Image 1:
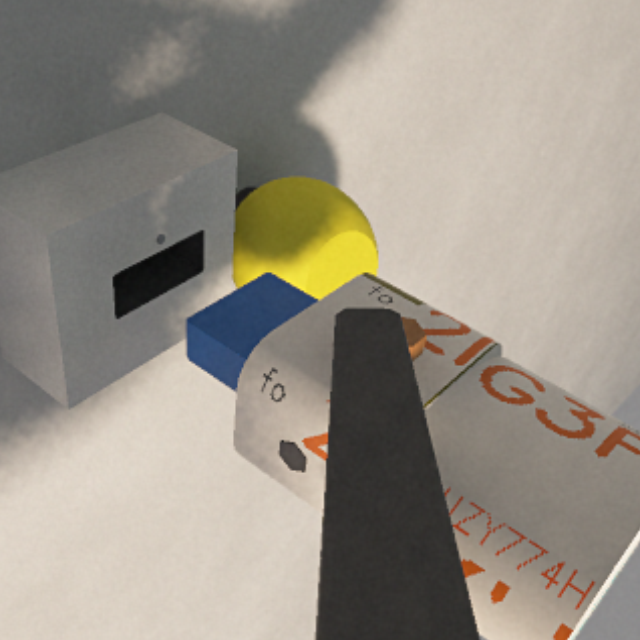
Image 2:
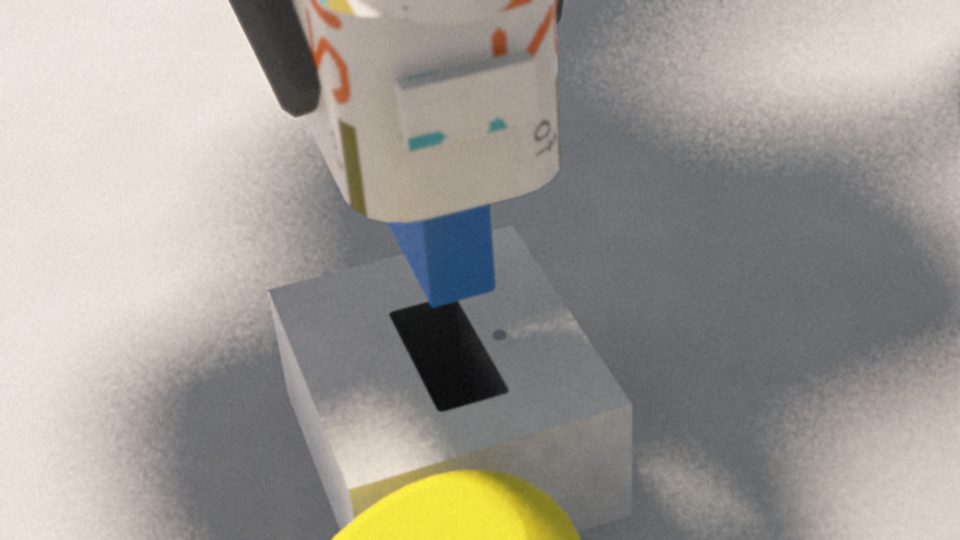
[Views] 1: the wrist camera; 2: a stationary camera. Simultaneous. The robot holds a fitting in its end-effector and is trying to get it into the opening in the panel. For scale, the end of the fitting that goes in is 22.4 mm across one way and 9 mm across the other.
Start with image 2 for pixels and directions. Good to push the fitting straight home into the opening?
Yes. It's lined up and straight, so slide it straight in.
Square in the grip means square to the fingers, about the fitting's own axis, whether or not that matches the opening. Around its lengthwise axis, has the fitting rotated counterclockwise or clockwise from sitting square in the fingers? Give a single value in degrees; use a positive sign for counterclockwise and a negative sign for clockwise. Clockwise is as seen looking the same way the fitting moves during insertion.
-7
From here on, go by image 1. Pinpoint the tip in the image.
(226, 312)
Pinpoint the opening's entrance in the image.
(161, 273)
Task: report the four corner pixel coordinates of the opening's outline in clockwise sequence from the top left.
(112, 275), (204, 228), (203, 271), (115, 320)
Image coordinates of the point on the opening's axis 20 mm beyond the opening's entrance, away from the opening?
(234, 319)
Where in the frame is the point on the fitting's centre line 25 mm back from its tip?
(329, 376)
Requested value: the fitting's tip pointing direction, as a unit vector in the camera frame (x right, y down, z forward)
[-0.76, -0.49, 0.44]
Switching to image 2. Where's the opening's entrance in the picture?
(446, 350)
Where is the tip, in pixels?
(437, 254)
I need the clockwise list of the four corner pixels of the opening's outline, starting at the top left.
(387, 312), (454, 294), (510, 392), (438, 413)
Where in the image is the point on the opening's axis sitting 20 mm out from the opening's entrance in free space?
(435, 238)
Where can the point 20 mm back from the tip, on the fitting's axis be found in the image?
(425, 130)
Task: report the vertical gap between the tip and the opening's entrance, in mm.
18
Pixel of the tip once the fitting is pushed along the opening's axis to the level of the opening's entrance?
(447, 352)
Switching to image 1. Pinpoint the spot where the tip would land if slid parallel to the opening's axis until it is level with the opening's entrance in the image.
(162, 272)
